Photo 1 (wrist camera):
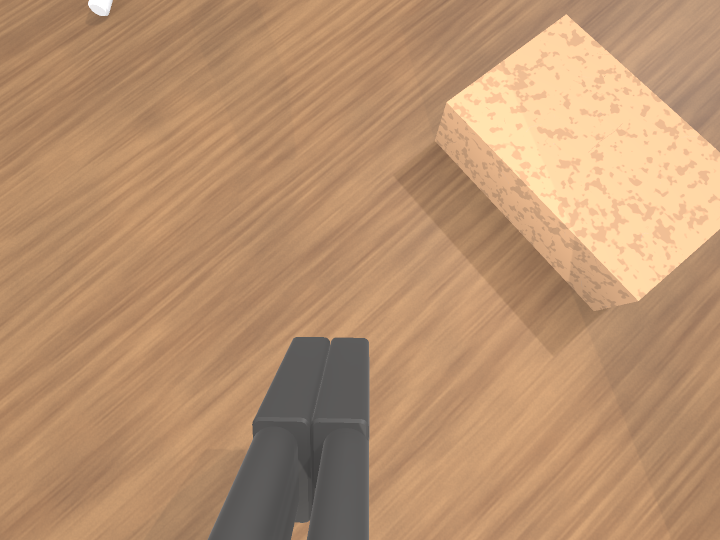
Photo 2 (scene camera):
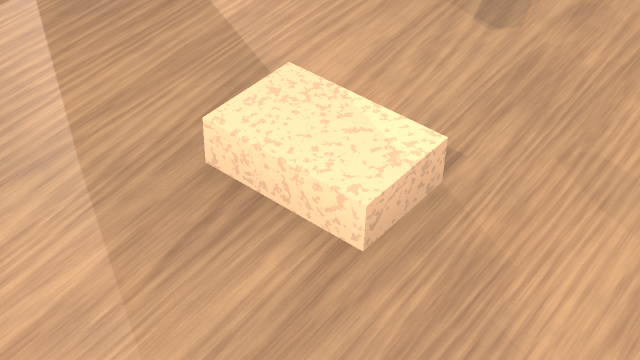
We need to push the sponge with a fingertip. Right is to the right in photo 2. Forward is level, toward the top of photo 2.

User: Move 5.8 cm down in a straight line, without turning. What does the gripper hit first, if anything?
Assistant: The table
